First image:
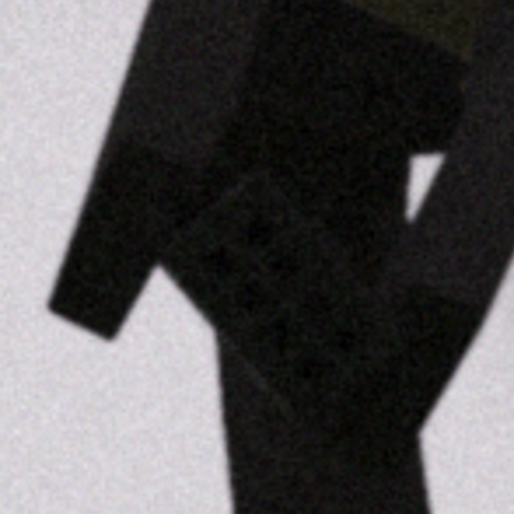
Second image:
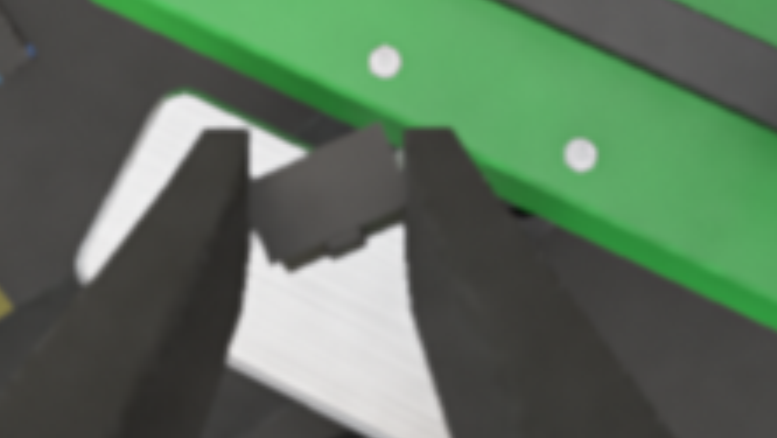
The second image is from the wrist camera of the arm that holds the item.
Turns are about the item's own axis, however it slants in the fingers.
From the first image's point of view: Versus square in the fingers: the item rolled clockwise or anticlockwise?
Clockwise

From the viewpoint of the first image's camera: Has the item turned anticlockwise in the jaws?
No

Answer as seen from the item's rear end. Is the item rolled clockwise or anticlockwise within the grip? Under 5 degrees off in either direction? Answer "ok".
Anticlockwise

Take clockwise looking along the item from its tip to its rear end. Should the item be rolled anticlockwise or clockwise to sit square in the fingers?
Anticlockwise
